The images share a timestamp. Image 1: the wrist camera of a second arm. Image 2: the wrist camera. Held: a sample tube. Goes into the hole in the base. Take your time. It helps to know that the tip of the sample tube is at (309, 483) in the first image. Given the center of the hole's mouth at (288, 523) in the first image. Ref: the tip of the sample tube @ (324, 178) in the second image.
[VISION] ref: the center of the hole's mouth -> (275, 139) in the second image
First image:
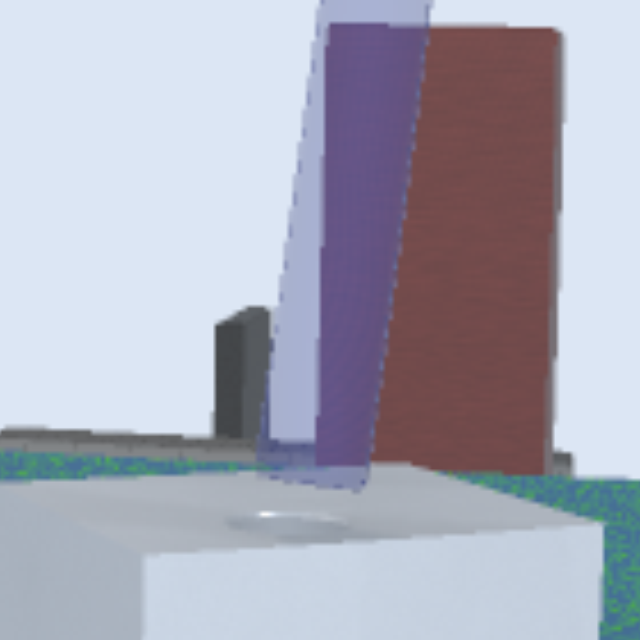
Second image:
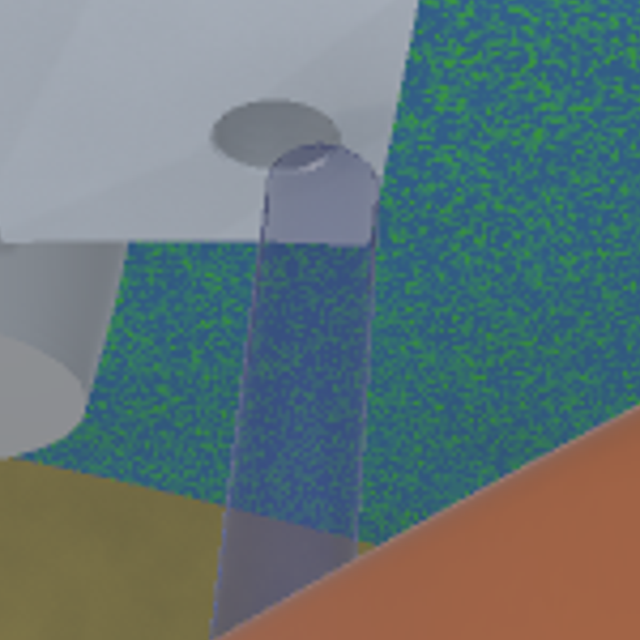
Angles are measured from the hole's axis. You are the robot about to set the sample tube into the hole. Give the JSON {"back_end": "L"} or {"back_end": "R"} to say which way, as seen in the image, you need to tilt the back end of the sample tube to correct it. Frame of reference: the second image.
{"back_end": "R"}
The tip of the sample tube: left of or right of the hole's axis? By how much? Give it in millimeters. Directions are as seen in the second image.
5 mm right
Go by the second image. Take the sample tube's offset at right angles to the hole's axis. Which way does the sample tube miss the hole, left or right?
right
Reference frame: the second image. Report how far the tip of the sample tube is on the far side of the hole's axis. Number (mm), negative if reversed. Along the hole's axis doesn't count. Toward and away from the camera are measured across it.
0
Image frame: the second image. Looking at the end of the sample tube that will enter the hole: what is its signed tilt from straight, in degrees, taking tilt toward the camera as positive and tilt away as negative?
-10°
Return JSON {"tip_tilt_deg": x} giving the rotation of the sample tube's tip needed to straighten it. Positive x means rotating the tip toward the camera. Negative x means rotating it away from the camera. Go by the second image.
{"tip_tilt_deg": 10}
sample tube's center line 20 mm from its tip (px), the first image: (336, 294)
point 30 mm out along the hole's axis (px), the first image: (296, 242)
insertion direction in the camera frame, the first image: [-0.02, 1.00, 0.01]
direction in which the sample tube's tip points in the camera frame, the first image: [-0.14, 0.98, -0.12]
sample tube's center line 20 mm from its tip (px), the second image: (310, 319)
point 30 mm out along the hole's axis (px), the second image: (270, 379)
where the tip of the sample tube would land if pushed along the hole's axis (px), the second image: (324, 142)
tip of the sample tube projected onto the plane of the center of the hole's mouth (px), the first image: (308, 531)
